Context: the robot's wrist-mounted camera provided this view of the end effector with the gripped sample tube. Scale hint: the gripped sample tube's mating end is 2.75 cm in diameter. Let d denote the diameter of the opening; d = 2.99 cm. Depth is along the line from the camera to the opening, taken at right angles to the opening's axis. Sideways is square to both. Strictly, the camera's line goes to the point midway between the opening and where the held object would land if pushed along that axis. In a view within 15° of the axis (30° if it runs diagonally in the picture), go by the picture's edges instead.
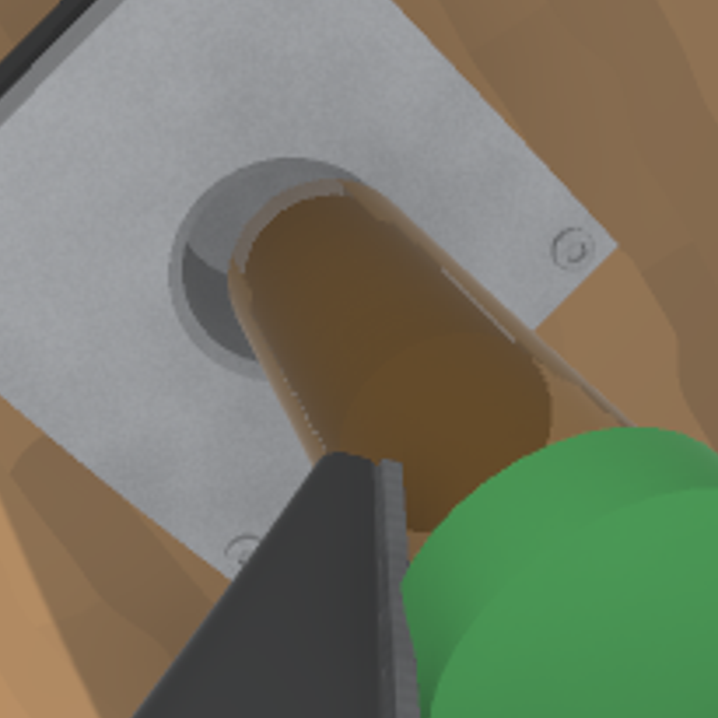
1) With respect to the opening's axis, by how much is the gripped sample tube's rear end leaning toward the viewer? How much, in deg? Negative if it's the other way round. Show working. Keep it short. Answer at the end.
Tip at (322,270)
50 mm back along its center line: (448,436)
If it were straight, that would be at (399,428)
The difference has a component of 28.9 px away from the viewer
At about 8.41 px/mm, that's 28.9 / 8.41 = 3.4 mm
Its rear end leans asin(3.4 / 50) = 4° that way, so its tip points toward the viewer
Final answer: -4

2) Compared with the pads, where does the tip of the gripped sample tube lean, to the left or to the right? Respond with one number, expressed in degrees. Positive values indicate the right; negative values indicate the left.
-6

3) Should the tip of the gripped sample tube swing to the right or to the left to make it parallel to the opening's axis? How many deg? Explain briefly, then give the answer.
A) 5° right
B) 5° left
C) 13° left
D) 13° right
Tip at (322,270)
50 mm back along its center line: (448,436)
If it were straight, that would be at (399,428)
The difference has a component of 42.4 px to the right
At about 9.86 px/mm, that's 42.4 / 9.86 = 4.3 mm
Its rear end leans asin(4.3 / 50) = 5° that way, so its tip points to the left
Final answer: A
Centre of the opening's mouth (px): (288,273)
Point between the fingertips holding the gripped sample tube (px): (543,528)
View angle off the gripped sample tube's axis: 25°
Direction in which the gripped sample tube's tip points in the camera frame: [-0.27, -0.19, 0.94]
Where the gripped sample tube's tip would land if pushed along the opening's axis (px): (321,267)
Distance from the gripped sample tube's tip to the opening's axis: 4.8 mm
